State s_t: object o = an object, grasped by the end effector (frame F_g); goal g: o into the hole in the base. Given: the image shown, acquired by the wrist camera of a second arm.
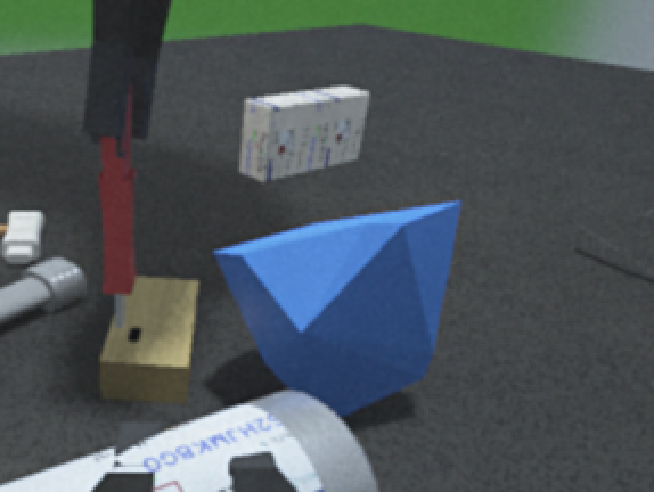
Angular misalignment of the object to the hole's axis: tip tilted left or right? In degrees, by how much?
0.0 degrees

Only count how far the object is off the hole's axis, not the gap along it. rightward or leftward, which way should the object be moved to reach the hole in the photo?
rightward

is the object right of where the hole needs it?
no

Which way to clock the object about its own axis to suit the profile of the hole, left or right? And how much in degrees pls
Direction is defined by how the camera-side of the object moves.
Can't tell exactly from this view: probably between 16.0 degrees left and 25.0 degrees right. I'd look again from closer, or from another side.

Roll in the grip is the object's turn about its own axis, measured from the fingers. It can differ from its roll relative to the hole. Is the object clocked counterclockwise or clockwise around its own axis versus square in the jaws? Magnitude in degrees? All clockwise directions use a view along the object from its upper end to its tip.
Hard to tell from this view: somewhere between 13.0 degrees clockwise and 28.0 degrees counterclockwise. I'd look again from closer, or from another side.

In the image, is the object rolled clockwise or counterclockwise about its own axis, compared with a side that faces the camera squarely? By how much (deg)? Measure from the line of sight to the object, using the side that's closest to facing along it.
Unclear from this view: probably between 24.0 degrees clockwise and 17.0 degrees counterclockwise. I'd look again from closer, or from another side.

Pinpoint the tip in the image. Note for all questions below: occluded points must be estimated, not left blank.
[120, 322]

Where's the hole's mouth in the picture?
[134, 334]

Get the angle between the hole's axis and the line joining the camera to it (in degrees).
58.2

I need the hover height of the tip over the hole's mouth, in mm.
4.9

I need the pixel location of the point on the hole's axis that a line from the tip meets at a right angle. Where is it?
[134, 321]

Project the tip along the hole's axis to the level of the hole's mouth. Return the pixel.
[120, 335]
